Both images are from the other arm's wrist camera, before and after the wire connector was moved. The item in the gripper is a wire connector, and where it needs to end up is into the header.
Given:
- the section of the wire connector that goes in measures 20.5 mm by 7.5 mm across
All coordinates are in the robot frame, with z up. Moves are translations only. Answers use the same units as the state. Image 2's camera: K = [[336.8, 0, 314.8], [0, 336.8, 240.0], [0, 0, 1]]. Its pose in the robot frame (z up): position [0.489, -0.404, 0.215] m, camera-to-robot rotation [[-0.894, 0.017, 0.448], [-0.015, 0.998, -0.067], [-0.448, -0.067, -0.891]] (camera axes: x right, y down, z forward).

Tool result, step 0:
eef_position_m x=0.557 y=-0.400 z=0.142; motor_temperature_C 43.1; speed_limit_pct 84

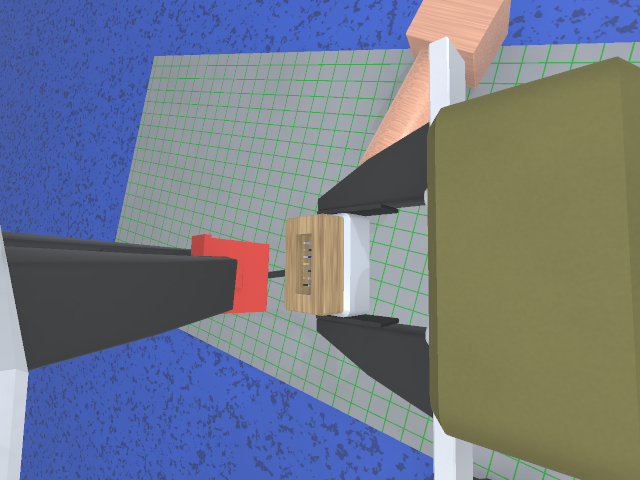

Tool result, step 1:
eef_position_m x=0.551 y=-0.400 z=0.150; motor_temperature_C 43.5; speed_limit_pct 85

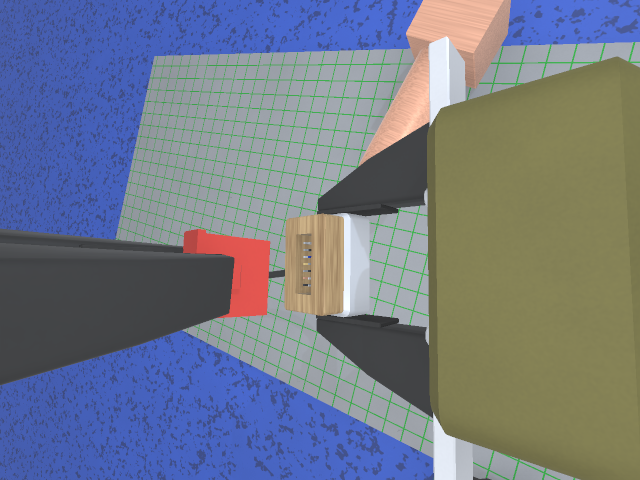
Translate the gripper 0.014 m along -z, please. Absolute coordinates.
x=0.551 y=-0.400 z=0.136
